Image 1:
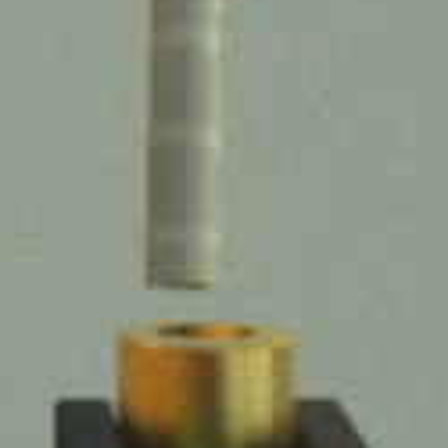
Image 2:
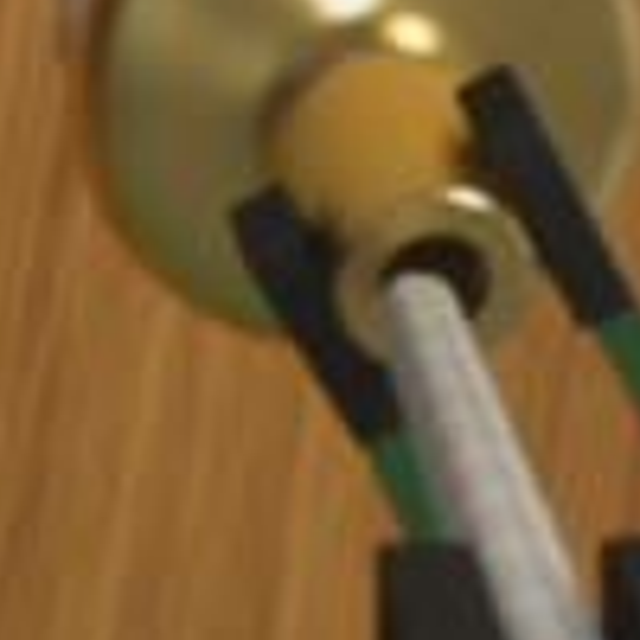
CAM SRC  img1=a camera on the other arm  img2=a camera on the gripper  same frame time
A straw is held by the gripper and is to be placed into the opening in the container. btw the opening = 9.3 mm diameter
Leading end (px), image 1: (180, 285)
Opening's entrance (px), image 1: (205, 331)
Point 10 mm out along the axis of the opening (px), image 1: (205, 221)
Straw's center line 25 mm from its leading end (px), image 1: (184, 20)
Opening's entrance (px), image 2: (435, 284)
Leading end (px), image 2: (415, 314)
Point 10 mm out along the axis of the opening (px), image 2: (456, 340)
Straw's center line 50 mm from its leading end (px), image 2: (483, 499)
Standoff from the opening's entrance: 4.1 mm
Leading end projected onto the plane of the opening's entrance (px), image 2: (407, 291)
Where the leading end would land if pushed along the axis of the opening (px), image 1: (180, 330)
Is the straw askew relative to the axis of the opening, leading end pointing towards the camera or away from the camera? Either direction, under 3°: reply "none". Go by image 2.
Away
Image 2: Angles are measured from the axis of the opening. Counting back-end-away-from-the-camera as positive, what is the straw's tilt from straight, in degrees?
-14 degrees
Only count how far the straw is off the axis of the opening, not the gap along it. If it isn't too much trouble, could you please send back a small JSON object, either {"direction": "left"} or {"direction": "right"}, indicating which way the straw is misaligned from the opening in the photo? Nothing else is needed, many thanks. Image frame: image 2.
{"direction": "left"}
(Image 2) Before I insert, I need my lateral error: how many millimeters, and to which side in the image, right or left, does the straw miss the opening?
2.3 mm, left
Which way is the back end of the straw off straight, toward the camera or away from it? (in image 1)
Away from the camera, by 14°.
